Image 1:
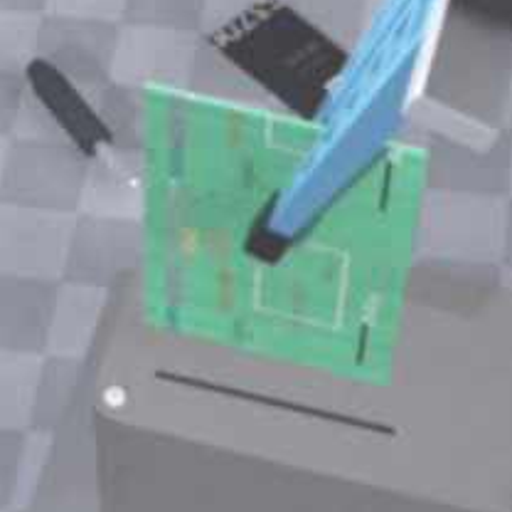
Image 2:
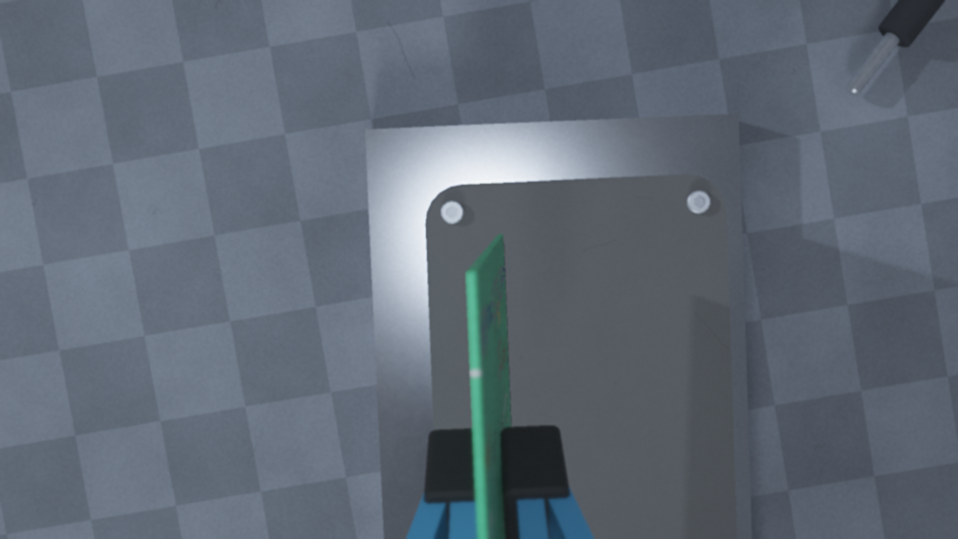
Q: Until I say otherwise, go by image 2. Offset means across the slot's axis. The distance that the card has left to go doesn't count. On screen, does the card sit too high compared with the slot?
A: Yes

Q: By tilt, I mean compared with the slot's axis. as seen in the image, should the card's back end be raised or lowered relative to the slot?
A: it should be raised.

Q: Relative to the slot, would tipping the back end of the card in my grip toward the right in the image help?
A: Yes

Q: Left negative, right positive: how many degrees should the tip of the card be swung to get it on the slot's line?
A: -3°
